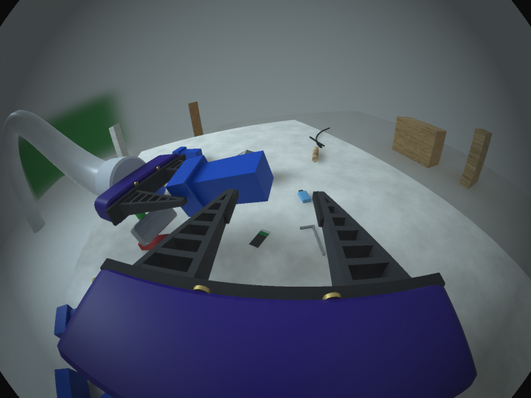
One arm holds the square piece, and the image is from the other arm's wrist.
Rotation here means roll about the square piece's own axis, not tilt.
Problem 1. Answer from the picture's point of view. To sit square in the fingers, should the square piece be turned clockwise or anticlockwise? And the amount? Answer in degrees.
clockwise, 13°
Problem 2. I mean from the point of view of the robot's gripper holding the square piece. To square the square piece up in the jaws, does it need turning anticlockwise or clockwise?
anticlockwise
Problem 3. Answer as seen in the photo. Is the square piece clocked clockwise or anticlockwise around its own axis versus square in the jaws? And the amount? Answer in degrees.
anticlockwise, 13°
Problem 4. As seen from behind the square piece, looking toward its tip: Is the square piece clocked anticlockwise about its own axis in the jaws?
no
